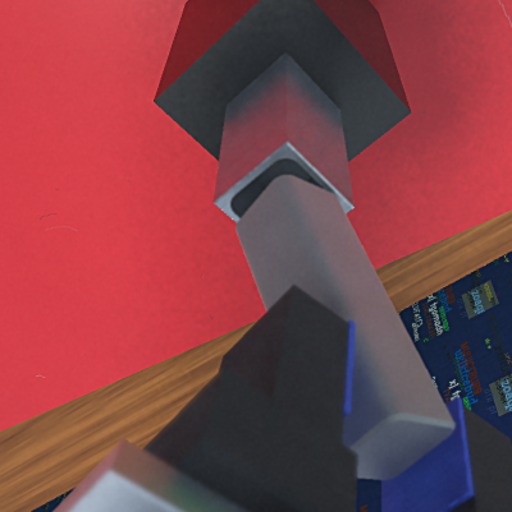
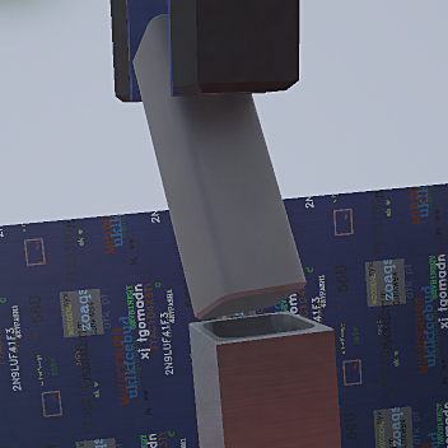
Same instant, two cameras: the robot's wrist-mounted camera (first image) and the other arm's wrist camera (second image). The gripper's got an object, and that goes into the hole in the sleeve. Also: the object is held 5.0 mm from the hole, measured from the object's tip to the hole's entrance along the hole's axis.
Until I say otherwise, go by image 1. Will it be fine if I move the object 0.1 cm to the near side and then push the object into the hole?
Not yet. That move goes the wrong way. Swing the object's rear end 17° left and 13° to the near side, pivoting on its leading end. Roll it 10° clockwise, as seen from its rear end. Move the object 0.1 cm to the far side. Then push it straight in.
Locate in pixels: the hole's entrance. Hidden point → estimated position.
(284, 206)
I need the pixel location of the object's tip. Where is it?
(286, 212)
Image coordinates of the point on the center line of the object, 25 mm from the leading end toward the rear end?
(319, 287)
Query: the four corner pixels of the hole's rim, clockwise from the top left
(223, 204), (286, 151), (344, 208), (282, 255)
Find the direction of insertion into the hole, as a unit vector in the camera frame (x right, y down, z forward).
[-0.03, -0.61, 0.79]
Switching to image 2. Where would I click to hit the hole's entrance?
(255, 325)
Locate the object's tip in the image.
(249, 303)
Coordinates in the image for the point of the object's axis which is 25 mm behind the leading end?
(222, 199)
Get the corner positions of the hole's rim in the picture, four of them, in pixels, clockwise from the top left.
(198, 323), (284, 312), (321, 327), (222, 339)
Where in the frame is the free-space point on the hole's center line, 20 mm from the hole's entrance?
(249, 235)
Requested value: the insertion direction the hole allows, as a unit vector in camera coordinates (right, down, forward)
[0.09, 0.99, 0.11]
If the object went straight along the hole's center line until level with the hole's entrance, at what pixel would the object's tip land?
(251, 326)
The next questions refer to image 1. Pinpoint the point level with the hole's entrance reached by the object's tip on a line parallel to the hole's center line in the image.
(286, 201)
